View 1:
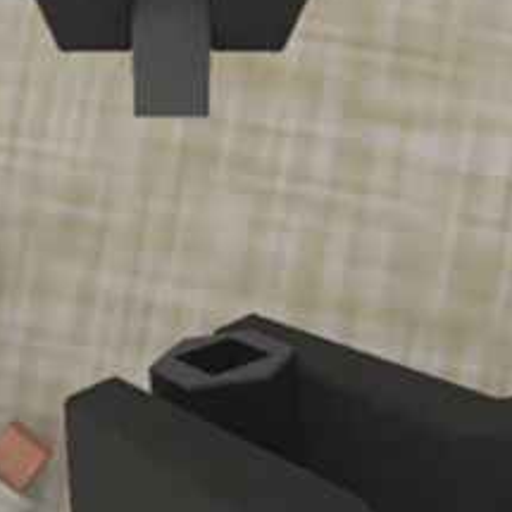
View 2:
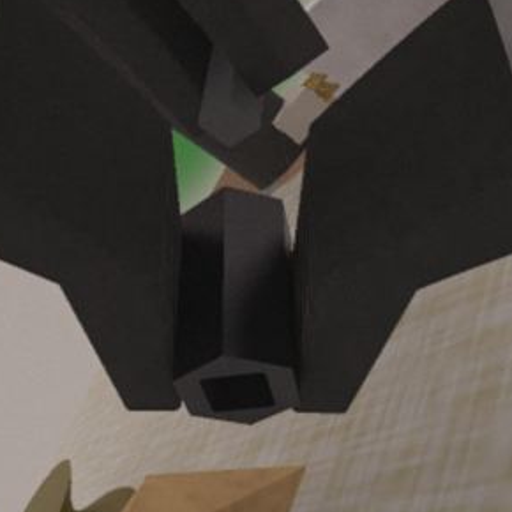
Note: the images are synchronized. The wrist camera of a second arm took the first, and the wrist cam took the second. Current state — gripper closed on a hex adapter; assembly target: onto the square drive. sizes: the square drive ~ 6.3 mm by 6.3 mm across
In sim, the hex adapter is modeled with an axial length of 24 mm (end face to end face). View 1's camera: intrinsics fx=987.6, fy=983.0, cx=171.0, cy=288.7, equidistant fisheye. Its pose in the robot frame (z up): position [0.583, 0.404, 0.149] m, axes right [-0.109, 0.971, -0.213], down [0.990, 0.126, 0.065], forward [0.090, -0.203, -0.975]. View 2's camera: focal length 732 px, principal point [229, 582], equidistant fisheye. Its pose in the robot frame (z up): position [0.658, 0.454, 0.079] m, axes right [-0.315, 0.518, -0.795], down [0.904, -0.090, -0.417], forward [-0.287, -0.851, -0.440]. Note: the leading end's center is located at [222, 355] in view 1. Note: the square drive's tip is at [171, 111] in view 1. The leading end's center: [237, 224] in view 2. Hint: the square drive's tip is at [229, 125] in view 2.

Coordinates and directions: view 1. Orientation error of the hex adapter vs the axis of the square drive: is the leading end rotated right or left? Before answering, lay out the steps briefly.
Leading end at [222, 355]
10 mm back along its center line: [231, 452]
If it were straight, that would be at [220, 452]
The difference has a component of 11.7 px right
At about 10.52 px/mm, that's 11.7 / 10.52 = 1.1 mm
Its tail end leans asin(1.1 / 10) = 6° that way, so its leading end points left
Answer: left
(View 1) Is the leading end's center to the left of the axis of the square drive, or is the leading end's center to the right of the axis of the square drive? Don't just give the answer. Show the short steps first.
Leading end at [222, 355], square drive at [171, 111]
Gap along the axis ≈ 22.2 mm
Pushed straight on, it lands at [225, 112]
Its miss has a component of 54.5 px right
Scale that way ≈ 11.75 px/mm
Offset = 54.5 / 11.75 = 4.6 mm
Answer: right
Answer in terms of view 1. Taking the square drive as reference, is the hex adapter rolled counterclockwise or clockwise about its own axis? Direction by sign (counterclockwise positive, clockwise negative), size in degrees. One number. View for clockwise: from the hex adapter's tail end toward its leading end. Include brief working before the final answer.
Across its leading end, its midline runs from [167, 375] to [273, 337]
Matched to the square drive, that would run from [157, 362] to [287, 348]
So it's rolled about 32° clockwise
Answer: -32
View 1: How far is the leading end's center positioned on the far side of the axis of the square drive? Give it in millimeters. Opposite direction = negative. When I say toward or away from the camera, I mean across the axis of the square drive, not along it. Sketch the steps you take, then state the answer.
View 1: leading end at [222, 355], square drive at [171, 111]
View 2: leading end at [237, 224], square drive at [229, 125]
Let g be the gap along the axis, d the offset away from view 1's camera, and s the offset to the right in view 1
s ≈ 4.6 mm
In view 1 it looks 22.1 mm out along the axis: 0.99 g - 0.13 d = 22.1
In view 2 it looks 2.6 mm across the axis (right is positive): 0.79 d + 0.61 s = 2.6
Solving: g = 22.3 mm, d = -0.3 mm
Answer: -0.3
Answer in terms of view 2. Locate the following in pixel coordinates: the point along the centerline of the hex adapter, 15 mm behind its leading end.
[237, 321]
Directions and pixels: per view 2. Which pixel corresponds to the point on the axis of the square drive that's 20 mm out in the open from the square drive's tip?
[215, 228]
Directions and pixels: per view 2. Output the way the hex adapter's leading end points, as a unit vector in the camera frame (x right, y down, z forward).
[0.00, -0.96, 0.30]
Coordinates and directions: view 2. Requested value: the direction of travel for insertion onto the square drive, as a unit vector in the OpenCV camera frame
[0.09, -0.97, 0.22]
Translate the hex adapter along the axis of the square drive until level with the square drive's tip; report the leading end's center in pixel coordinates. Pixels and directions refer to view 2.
[250, 108]
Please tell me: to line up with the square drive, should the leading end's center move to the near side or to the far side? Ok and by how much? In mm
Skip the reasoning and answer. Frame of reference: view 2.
3.8 mm to the far side
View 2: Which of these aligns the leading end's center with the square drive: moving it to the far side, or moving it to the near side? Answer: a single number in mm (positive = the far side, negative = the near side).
3.8
